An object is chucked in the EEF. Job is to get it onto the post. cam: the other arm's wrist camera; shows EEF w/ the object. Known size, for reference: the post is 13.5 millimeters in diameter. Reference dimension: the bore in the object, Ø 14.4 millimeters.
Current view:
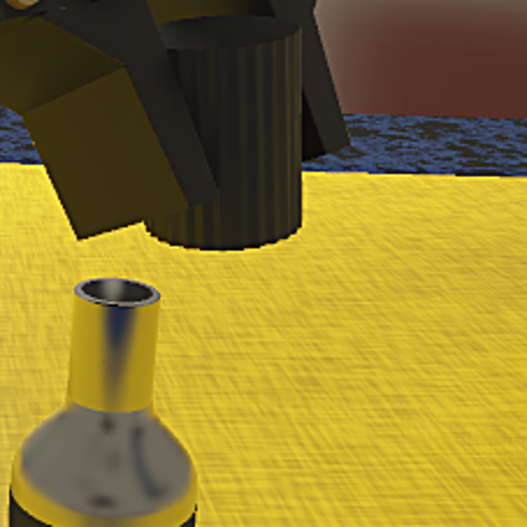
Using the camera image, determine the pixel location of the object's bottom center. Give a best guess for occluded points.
(222, 222)
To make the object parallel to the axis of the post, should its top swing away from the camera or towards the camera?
away
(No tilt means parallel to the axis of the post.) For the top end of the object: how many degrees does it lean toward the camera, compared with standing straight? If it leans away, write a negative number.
+5°
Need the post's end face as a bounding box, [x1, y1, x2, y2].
[73, 277, 160, 305]
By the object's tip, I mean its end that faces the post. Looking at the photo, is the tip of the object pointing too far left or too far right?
It's pointing too far right.
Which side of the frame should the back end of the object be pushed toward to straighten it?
Right
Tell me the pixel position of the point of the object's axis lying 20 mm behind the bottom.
(217, 71)
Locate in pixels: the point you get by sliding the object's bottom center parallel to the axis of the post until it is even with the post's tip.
(209, 362)
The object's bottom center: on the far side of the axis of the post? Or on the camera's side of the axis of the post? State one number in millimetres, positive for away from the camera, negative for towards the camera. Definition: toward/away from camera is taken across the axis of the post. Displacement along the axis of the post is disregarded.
-26
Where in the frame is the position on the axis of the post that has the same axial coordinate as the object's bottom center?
(125, 169)
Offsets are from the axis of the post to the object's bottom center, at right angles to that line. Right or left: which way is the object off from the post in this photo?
It's off to the right.
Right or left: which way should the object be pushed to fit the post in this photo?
It should be pushed to the left.
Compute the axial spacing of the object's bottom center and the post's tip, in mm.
19 mm
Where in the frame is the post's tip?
(117, 290)
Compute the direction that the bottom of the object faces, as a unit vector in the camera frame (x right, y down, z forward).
[0.10, 0.94, 0.32]
